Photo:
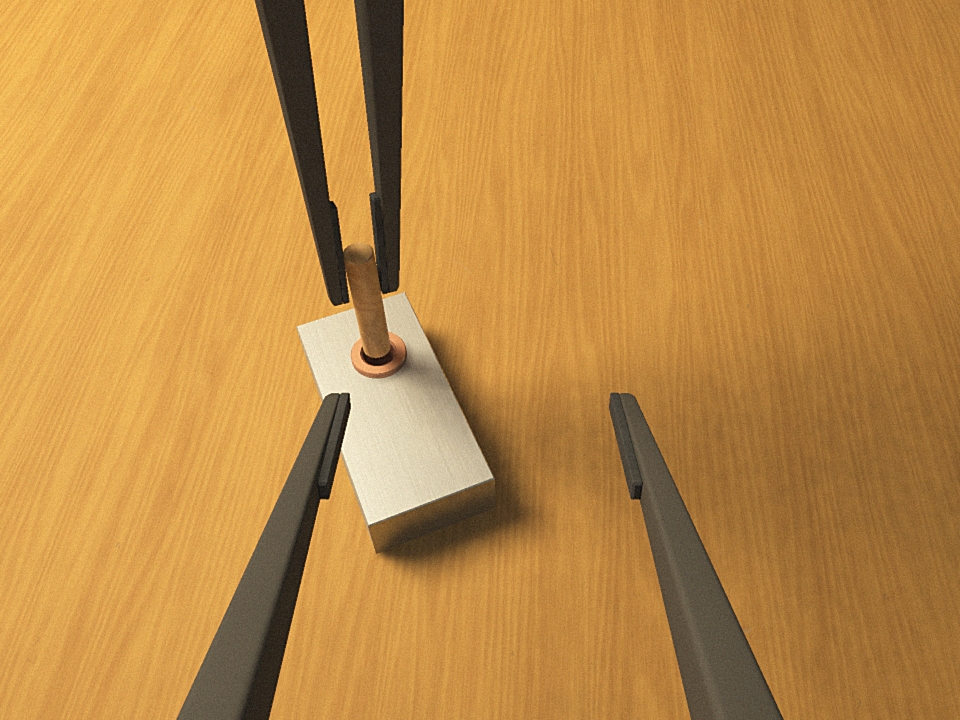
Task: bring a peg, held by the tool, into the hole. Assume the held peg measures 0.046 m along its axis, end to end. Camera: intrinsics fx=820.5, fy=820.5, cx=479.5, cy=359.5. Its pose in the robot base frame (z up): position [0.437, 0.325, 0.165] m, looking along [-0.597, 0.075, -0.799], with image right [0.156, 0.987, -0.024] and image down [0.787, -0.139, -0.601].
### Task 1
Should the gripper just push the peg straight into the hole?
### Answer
Yes. It's lined up and straight, so slide it straight in.

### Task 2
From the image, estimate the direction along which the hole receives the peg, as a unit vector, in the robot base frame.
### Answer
[0.00, 0.00, -1.00]

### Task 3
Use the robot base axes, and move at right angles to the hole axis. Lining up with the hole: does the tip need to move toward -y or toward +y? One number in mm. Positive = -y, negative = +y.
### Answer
0

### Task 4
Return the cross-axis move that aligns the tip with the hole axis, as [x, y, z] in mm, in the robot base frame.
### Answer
[0.3, 0.1, 0.0]
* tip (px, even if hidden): [377, 347]
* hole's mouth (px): [378, 351]
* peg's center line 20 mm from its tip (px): [369, 309]
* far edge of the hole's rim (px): [375, 339]
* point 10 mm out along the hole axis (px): [374, 333]
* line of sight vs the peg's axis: 38.7 degrees
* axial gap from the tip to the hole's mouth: 2 mm
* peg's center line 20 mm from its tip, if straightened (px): [369, 309]
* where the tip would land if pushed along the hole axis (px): [377, 351]
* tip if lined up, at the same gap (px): [377, 348]
